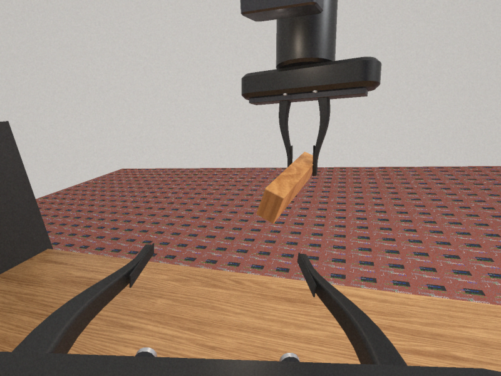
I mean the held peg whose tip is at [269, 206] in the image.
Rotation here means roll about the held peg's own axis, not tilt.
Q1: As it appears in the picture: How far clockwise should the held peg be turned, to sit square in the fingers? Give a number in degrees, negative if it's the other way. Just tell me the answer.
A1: -25
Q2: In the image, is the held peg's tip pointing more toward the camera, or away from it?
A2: Toward
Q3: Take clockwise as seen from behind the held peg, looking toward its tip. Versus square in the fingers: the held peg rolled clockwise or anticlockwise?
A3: Anticlockwise
